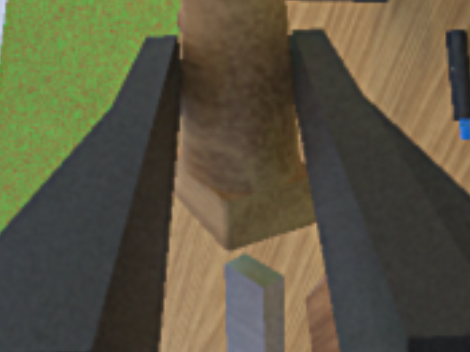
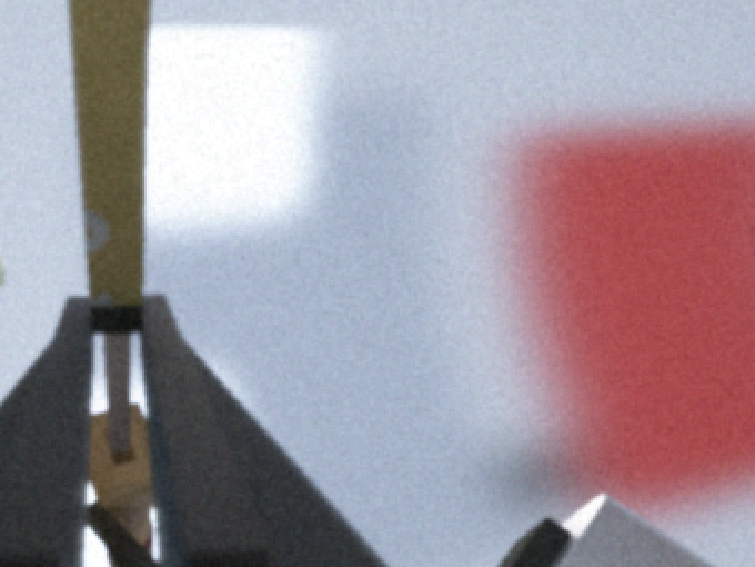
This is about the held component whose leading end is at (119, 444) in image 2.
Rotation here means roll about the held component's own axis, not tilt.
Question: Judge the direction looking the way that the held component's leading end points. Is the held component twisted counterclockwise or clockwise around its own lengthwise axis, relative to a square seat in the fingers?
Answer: counterclockwise

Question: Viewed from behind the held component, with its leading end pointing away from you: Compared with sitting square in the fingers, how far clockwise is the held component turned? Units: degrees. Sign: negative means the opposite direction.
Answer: -26

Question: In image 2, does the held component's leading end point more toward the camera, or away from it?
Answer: toward

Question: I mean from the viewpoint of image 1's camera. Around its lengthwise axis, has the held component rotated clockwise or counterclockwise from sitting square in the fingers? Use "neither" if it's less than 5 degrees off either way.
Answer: counterclockwise
